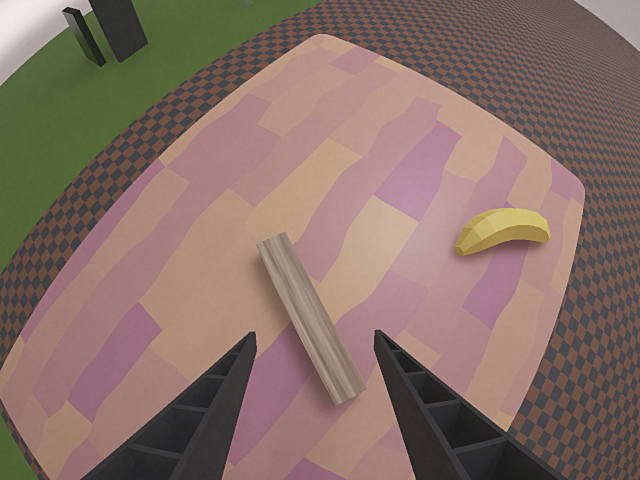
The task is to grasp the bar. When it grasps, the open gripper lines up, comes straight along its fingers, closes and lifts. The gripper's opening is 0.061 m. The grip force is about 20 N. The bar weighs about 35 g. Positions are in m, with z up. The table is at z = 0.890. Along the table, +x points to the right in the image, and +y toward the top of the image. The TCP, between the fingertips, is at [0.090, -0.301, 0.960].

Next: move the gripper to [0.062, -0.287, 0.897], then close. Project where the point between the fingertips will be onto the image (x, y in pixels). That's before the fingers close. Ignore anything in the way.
[276, 326]

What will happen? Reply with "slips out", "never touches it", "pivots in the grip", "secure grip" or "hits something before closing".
hits something before closing
